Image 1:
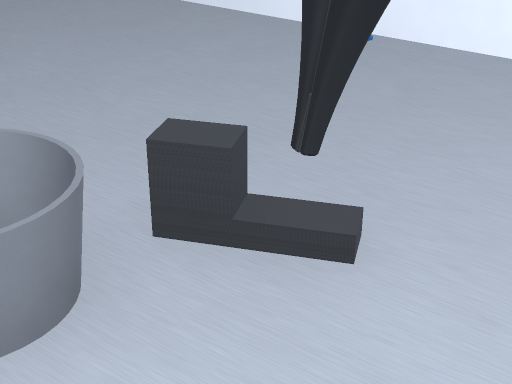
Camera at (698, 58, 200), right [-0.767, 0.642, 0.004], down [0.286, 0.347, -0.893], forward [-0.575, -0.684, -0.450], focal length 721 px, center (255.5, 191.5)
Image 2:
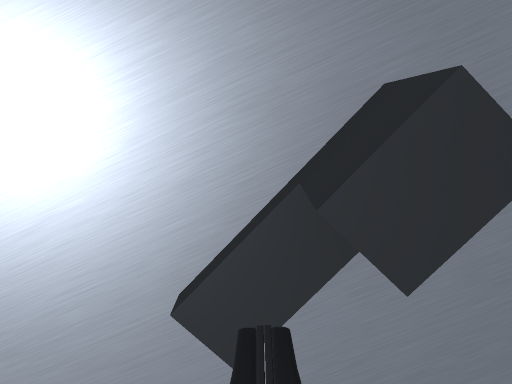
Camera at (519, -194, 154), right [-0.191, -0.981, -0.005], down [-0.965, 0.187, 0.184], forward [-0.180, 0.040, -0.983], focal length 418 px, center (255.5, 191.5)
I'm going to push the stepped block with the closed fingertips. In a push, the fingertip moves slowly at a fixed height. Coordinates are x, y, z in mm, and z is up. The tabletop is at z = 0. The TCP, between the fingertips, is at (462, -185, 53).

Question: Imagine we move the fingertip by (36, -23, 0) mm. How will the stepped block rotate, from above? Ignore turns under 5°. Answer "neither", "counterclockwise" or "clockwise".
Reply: clockwise

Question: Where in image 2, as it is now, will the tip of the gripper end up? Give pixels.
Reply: (330, 191)

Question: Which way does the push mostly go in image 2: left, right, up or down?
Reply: up

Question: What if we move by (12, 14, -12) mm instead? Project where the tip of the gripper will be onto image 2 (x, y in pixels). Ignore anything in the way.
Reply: (206, 285)

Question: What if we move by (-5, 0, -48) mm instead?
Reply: (264, 282)

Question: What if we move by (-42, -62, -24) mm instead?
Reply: (469, 380)

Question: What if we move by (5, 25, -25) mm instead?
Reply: (185, 296)
